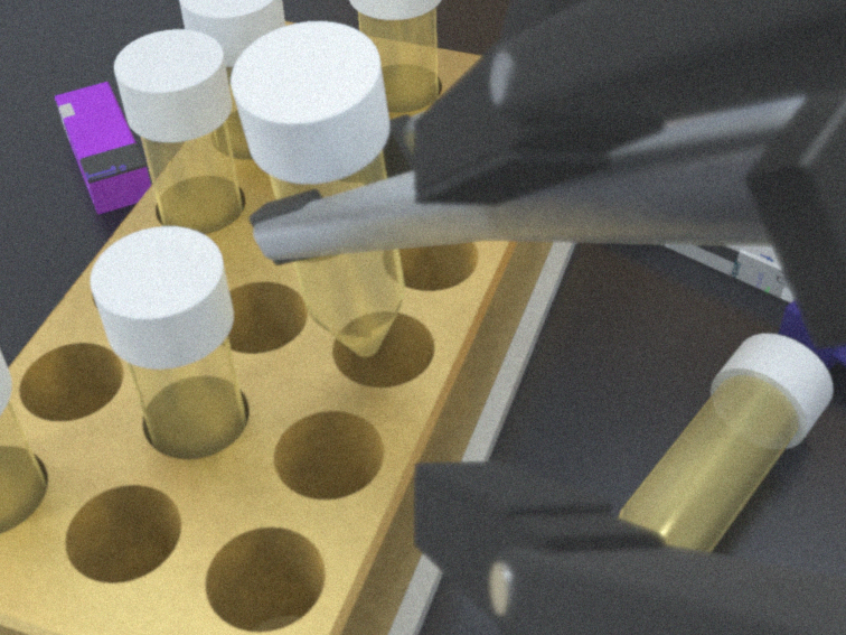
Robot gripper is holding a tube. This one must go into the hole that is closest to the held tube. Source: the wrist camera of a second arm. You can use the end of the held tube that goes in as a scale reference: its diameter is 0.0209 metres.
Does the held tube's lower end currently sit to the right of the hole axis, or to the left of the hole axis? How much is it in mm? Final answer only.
4 mm left

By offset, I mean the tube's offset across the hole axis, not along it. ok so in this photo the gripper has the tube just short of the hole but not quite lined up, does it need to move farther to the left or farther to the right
farther to the right

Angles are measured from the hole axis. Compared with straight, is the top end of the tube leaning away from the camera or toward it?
Toward

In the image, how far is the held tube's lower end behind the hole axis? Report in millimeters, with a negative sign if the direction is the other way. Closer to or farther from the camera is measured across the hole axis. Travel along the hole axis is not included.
-5

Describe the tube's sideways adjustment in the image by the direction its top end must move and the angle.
Right, 4.2°

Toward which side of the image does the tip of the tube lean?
Right

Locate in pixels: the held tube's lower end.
(366, 347)

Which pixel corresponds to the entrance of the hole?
(383, 348)

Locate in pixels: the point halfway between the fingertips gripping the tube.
(318, 195)

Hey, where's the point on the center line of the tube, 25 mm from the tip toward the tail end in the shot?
(350, 275)

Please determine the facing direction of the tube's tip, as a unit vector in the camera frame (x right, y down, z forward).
[0.11, 0.59, 0.80]

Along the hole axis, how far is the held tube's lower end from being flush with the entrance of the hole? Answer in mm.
6 mm

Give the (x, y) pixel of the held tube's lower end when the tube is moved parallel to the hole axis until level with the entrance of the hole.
(368, 365)

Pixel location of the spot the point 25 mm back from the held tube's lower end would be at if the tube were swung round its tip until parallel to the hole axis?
(358, 265)
